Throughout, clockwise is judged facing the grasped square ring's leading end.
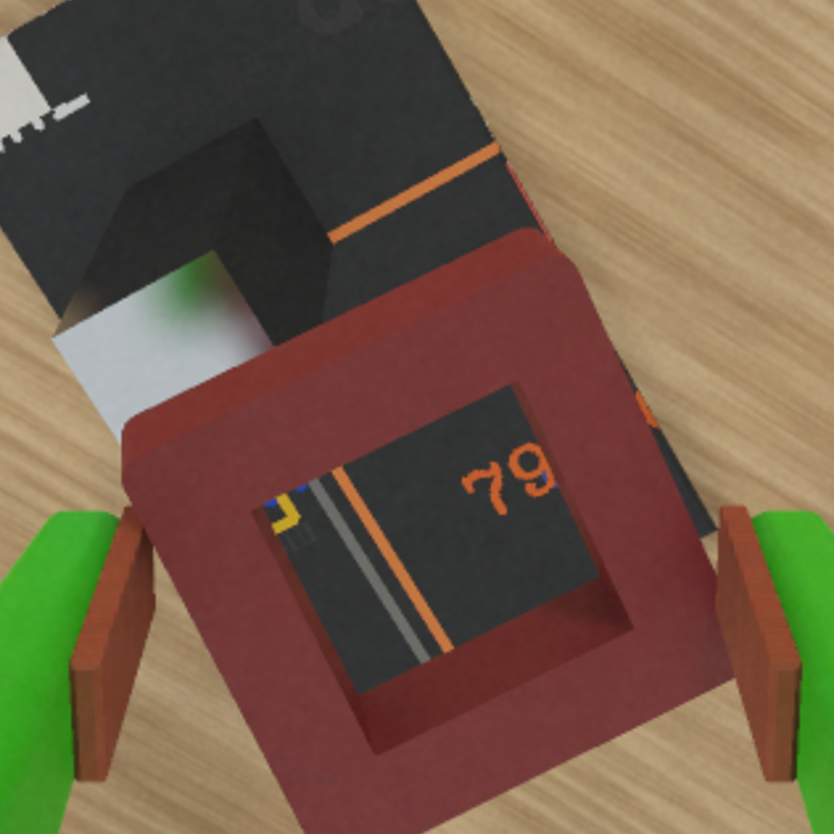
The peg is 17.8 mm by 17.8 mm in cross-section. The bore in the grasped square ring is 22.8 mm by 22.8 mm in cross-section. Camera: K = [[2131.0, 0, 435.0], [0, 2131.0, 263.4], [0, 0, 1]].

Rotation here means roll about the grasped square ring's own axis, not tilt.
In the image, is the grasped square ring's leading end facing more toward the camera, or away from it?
away
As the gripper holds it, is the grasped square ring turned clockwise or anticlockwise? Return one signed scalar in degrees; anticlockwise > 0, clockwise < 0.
-25
